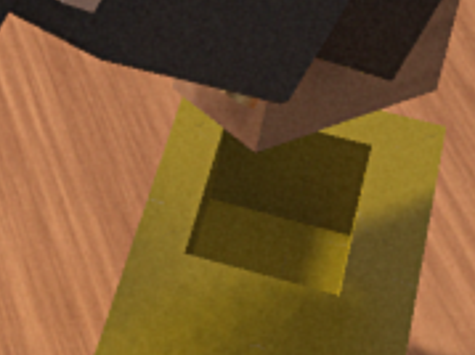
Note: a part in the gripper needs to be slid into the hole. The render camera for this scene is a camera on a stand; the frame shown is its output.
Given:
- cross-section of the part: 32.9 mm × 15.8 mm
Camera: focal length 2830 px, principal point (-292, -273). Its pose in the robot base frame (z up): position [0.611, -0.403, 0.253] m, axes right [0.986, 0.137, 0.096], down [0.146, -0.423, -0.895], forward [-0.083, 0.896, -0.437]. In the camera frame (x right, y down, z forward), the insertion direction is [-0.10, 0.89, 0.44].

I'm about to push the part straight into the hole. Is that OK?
Not yet. Twist the part 38° counterclockwise, as seen from its upper end. Then push it straight in.

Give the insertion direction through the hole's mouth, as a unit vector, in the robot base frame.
[0.00, 0.00, -1.00]

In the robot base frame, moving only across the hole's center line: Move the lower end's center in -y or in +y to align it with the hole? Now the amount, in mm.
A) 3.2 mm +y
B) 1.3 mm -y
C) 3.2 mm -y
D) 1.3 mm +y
D

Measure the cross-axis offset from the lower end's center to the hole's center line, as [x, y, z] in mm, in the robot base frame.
[0.3, 1.3, 0.0]
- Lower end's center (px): (305, 89)
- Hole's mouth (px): (281, 197)

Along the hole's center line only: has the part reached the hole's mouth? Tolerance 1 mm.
No
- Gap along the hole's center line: 18.1 mm
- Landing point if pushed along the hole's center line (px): (280, 202)
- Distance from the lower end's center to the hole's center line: 1.3 mm
